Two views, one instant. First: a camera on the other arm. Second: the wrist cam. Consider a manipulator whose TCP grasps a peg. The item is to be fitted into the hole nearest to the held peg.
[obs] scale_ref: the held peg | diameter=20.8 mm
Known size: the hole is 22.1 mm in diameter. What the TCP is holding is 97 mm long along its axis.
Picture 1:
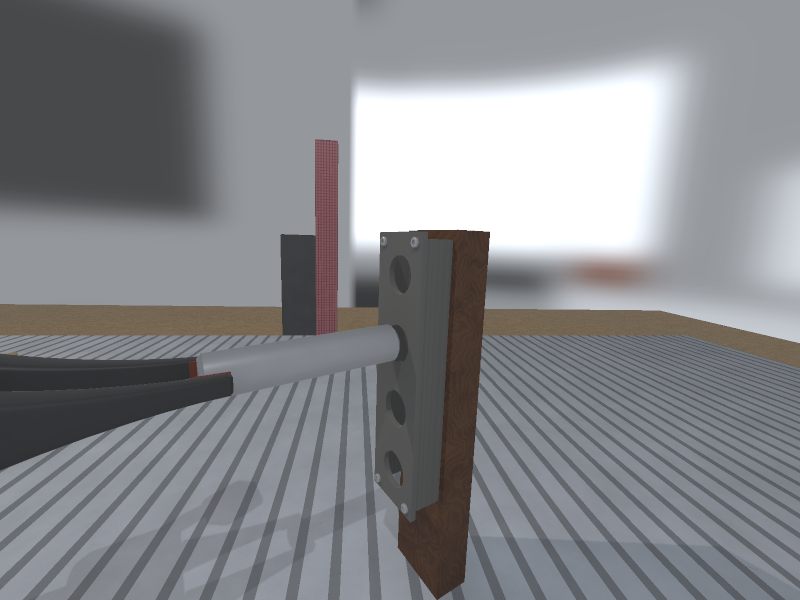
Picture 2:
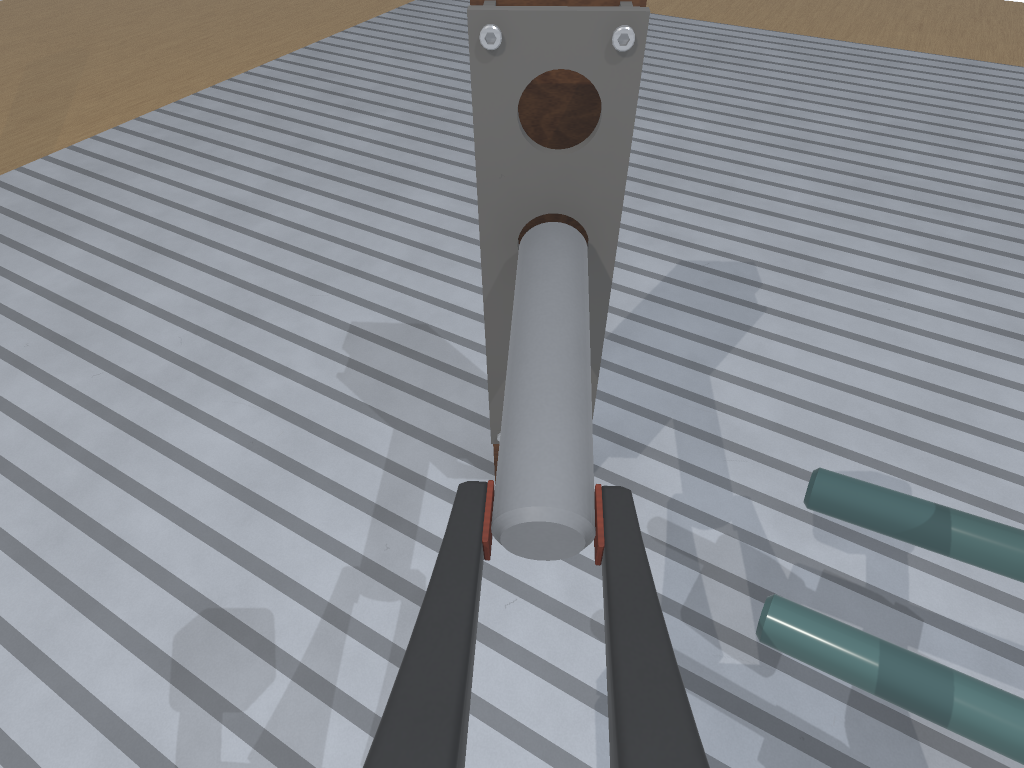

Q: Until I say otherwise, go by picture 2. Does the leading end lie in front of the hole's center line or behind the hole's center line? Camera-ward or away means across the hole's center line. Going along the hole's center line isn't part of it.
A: In front
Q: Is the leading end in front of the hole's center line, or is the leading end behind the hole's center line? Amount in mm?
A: 2 mm in front
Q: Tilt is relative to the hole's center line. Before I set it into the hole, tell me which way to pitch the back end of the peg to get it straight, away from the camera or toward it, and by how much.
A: Toward the camera by 2.1°
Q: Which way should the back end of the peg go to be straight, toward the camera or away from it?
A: Toward the camera, by 2.1°.
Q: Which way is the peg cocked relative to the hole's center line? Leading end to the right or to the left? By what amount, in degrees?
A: 0.6° right
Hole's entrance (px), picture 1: (397, 343)
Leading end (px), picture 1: (392, 341)
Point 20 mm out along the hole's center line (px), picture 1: (366, 348)
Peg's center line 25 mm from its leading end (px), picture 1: (352, 349)
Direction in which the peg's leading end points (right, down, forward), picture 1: [0.84, -0.10, 0.53]
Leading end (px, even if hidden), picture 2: (553, 247)
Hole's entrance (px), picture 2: (553, 245)
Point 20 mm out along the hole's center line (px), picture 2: (552, 284)
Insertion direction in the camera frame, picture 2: [0.06, -0.73, 0.69]
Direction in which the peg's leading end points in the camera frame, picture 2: [0.07, -0.75, 0.66]
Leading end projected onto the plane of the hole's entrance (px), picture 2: (553, 241)
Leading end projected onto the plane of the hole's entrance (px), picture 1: (397, 341)
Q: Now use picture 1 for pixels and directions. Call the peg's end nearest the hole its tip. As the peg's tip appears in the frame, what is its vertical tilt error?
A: Tip tilted up
